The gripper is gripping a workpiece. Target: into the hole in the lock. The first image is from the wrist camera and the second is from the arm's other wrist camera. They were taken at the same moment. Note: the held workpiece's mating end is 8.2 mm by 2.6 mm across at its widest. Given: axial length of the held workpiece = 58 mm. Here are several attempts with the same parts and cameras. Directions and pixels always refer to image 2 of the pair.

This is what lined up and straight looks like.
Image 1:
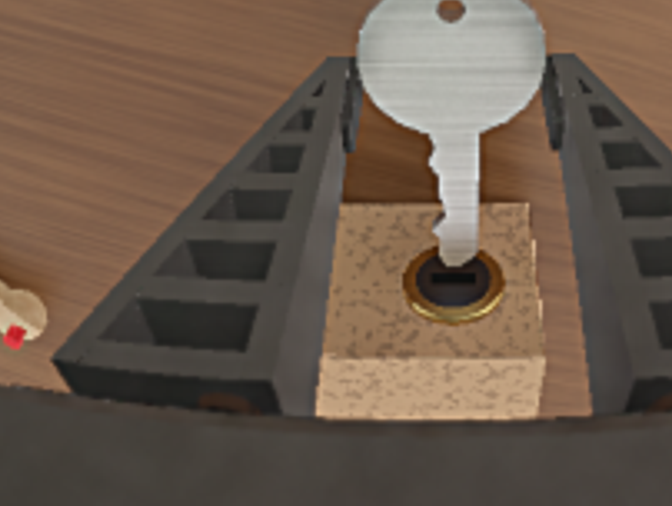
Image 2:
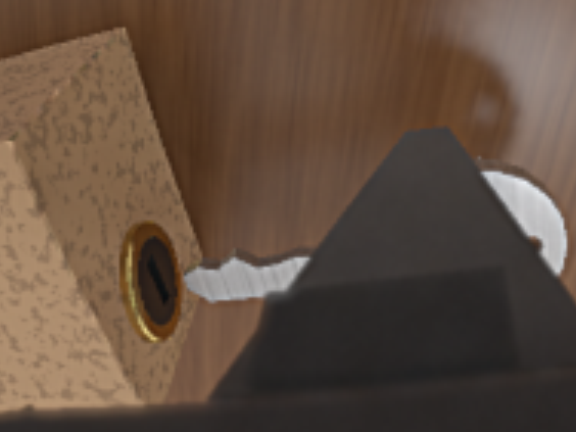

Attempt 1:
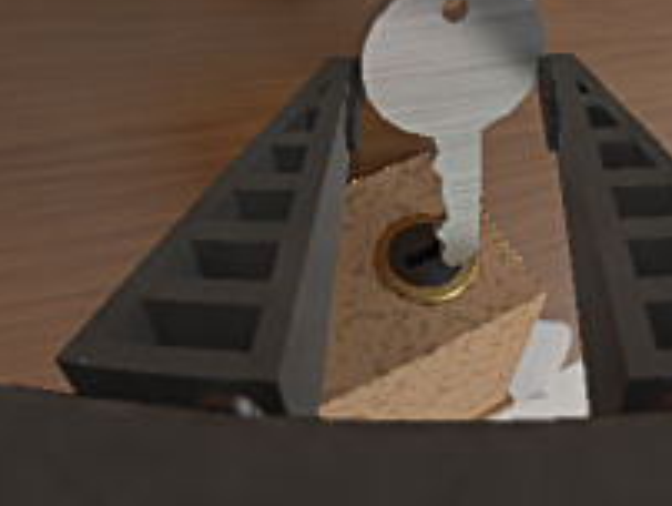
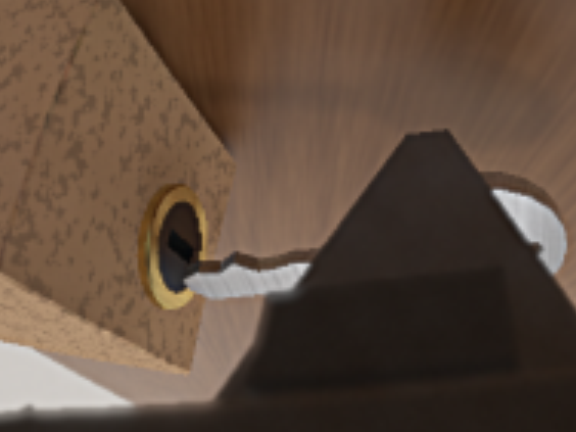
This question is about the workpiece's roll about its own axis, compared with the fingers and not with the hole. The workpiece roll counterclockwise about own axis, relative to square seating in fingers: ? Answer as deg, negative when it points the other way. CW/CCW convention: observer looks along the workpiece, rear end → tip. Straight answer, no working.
13.8

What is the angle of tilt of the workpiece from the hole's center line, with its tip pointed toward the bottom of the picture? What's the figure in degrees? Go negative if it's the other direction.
10.7

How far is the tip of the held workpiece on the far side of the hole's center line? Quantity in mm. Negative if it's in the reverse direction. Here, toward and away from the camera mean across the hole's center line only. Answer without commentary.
2.5
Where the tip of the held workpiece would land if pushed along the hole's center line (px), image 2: [185, 278]
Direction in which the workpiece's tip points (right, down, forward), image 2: [-0.99, 0.11, 0.05]
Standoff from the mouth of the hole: 0.5 mm

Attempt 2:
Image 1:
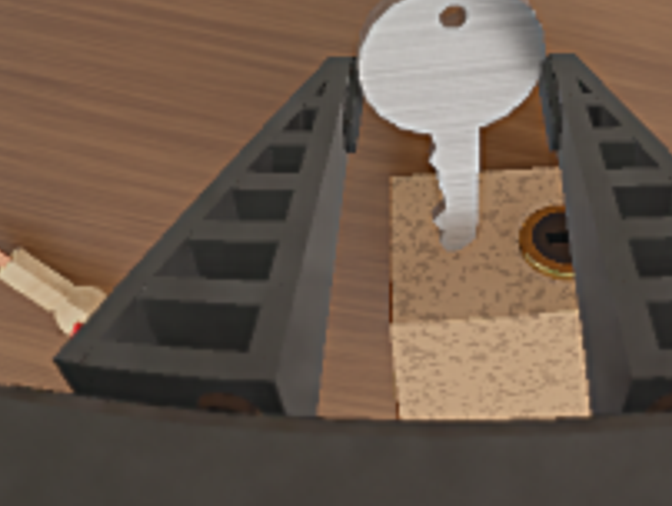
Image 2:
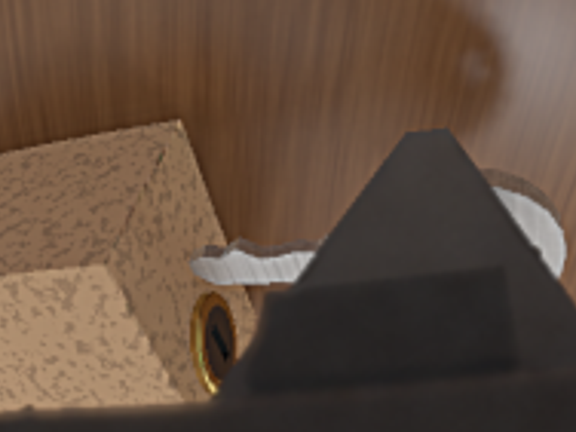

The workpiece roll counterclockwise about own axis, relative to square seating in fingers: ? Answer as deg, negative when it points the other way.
9.5

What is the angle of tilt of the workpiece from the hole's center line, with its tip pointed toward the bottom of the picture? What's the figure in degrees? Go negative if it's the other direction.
-2.6

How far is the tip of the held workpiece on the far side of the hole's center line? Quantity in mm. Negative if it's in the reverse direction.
-18.2
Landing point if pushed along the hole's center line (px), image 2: [171, 264]
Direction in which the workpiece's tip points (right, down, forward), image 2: [-0.99, 0.05, 0.12]
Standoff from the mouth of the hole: 3.9 mm

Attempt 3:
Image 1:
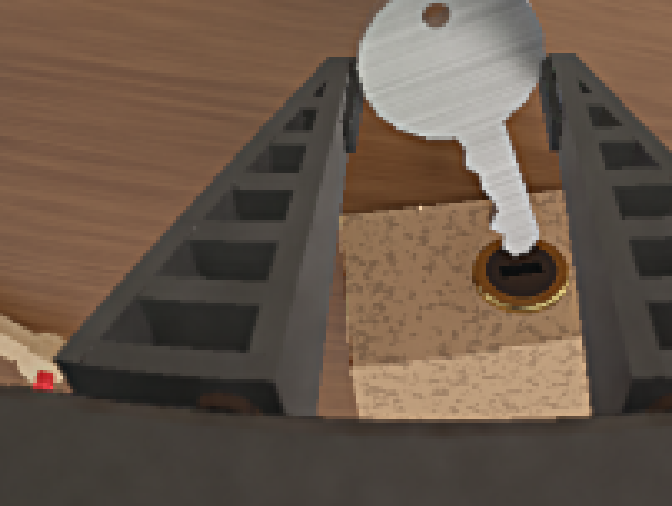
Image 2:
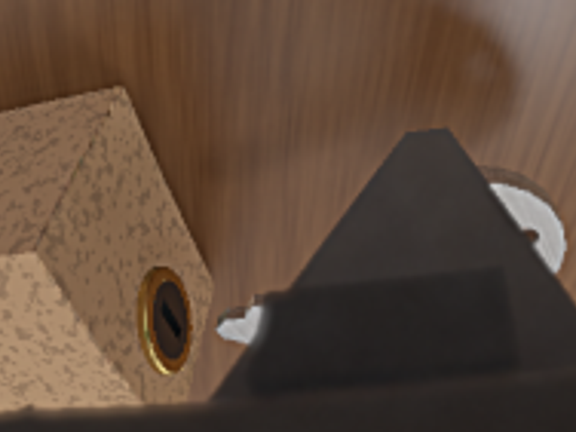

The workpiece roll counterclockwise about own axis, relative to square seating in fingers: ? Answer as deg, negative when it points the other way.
9.9

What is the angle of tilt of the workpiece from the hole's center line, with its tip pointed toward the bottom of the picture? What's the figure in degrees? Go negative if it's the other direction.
11.9

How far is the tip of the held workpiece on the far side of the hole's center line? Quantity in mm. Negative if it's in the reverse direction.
-4.1
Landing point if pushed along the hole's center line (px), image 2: [161, 331]
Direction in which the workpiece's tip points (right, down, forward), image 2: [-0.92, 0.30, 0.24]
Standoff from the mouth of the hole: 11.4 mm

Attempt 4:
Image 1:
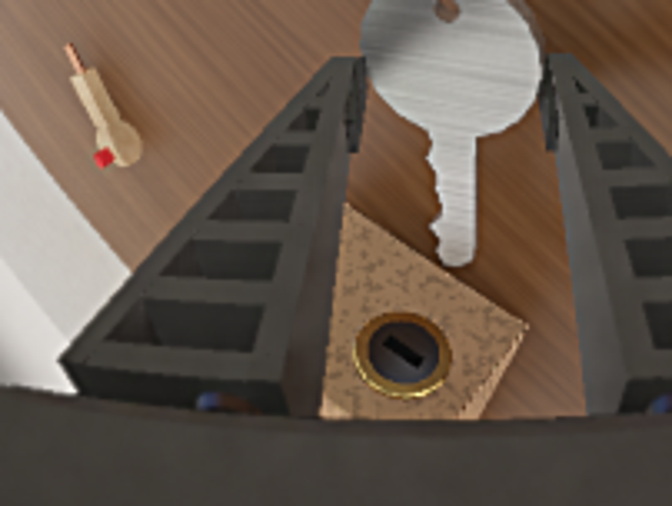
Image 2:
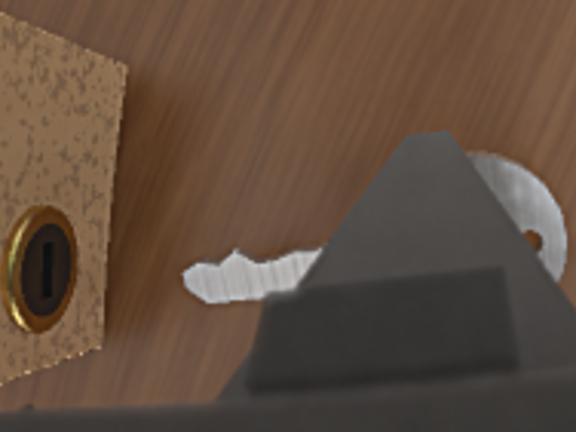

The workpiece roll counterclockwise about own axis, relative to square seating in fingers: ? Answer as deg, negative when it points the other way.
-17.3

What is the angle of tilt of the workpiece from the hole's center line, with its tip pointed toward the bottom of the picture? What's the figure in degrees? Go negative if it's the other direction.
12.6

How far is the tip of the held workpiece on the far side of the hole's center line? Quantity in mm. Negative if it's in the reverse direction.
11.2
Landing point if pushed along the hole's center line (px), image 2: [84, 263]
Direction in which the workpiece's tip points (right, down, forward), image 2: [-0.99, 0.11, 0.05]
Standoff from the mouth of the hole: 18.9 mm
